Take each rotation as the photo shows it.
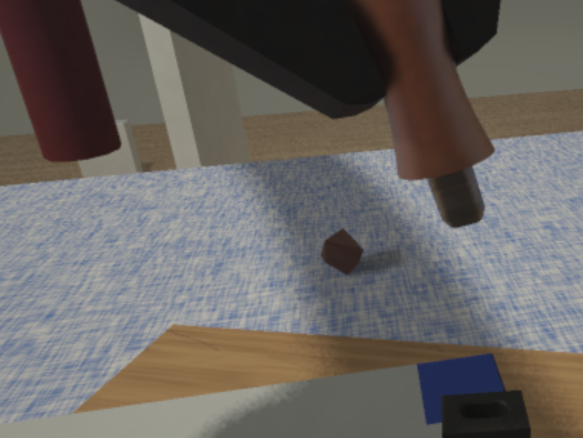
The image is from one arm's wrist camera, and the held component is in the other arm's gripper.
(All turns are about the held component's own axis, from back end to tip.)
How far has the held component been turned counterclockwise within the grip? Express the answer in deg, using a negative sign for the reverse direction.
-26.9

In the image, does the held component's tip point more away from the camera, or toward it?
away
